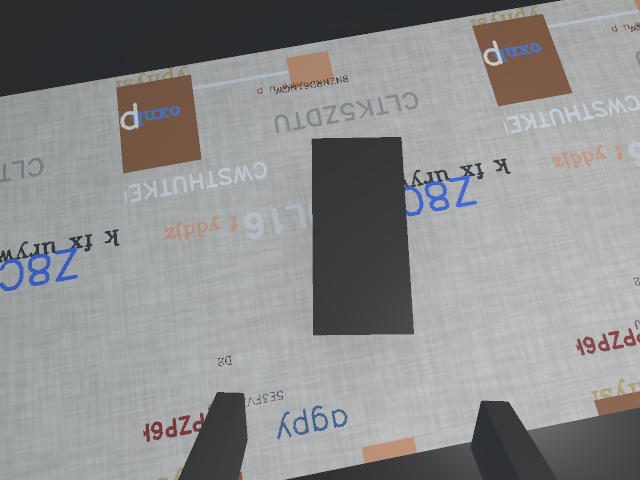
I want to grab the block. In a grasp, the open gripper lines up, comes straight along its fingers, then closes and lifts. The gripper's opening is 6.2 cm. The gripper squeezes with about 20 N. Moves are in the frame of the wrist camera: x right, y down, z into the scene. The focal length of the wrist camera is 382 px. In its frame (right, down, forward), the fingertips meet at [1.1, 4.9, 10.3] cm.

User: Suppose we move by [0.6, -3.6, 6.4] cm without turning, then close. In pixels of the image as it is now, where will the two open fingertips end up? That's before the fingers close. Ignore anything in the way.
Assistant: [287, 269] and [428, 272]

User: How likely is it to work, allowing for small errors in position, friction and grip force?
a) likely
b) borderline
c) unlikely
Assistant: b
